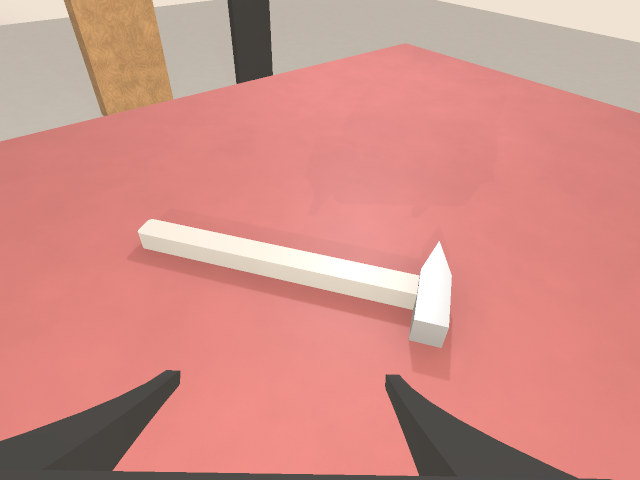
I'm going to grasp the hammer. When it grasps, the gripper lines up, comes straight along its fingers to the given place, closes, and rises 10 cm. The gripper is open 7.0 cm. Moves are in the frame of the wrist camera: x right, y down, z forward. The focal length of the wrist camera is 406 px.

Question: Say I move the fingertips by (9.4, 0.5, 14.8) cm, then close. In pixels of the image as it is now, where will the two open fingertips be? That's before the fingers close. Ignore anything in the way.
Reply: (385, 313) and (483, 315)

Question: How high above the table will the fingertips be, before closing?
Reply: 0.3 cm

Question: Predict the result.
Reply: It's held firmly, and lifts cleanly.
